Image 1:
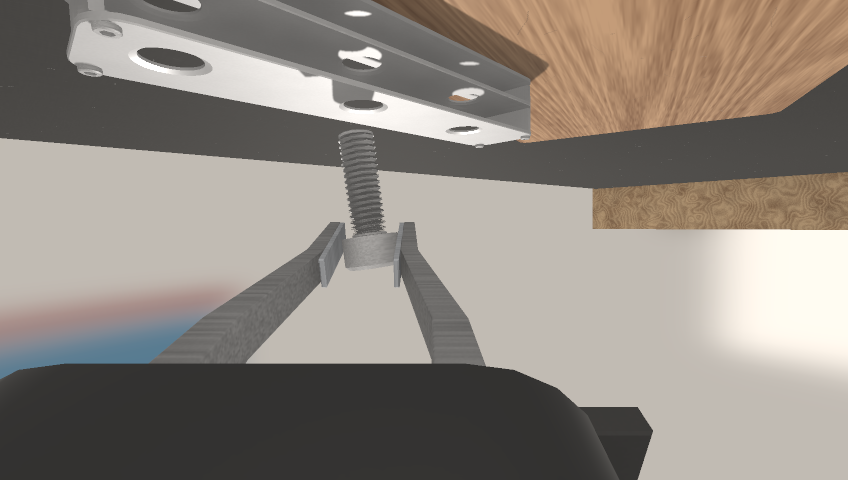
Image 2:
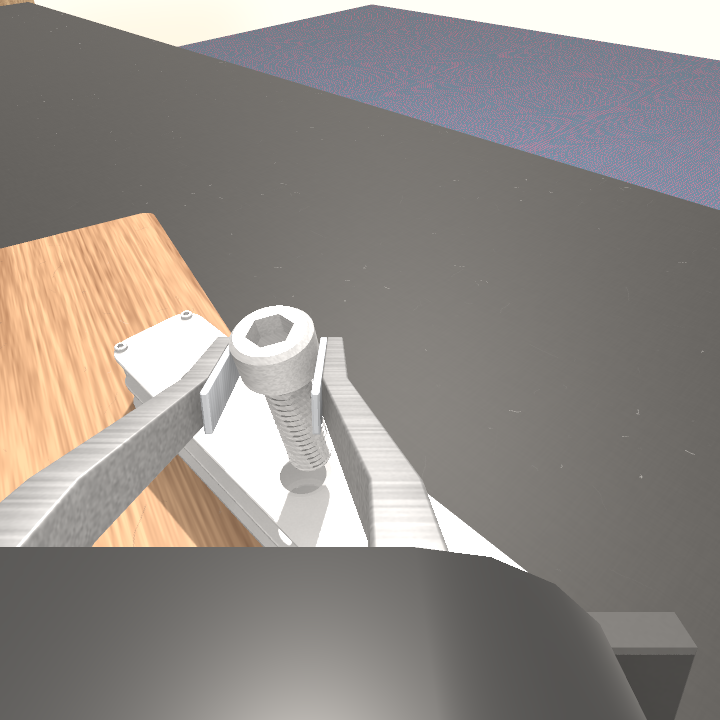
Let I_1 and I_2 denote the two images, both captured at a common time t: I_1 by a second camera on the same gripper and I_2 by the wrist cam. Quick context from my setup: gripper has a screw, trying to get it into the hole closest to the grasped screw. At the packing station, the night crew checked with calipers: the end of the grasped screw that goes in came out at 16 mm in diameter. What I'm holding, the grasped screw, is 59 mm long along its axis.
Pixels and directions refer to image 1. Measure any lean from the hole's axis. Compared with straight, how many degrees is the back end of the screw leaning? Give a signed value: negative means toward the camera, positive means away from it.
-4°
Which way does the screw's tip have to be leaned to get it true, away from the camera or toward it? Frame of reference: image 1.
Toward
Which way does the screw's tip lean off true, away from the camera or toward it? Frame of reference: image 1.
Away
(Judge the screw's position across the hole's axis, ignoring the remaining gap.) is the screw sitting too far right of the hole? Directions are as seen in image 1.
no
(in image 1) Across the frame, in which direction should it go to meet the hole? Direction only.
right
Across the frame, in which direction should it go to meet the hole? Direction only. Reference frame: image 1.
right
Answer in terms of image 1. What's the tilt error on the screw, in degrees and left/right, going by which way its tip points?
6° left
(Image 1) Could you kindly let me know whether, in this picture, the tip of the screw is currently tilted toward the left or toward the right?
The tip is tilted toward the left.
